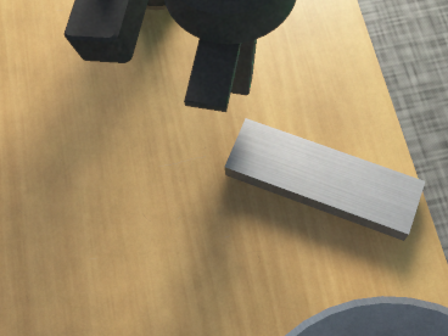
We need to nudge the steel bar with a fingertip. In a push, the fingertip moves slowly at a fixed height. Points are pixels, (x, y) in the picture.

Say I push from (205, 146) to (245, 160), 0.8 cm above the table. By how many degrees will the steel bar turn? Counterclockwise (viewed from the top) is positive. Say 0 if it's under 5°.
0
